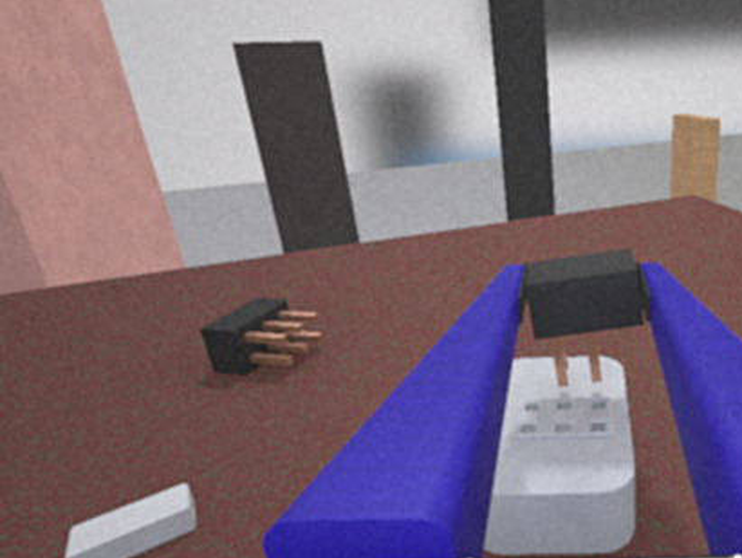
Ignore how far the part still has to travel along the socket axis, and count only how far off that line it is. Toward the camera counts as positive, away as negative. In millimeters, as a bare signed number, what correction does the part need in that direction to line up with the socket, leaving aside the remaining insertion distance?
12.8
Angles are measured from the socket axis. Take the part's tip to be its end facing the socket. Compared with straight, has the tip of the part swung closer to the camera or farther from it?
closer
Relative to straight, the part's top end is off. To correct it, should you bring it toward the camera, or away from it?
toward
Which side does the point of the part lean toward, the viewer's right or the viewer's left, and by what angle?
The viewer's right, 6°
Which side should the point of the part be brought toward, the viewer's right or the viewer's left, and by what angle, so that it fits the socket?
The viewer's left, 6°
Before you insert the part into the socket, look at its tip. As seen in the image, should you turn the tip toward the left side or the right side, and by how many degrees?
The left side, 6 degrees
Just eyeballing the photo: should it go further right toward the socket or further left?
It should go further left.
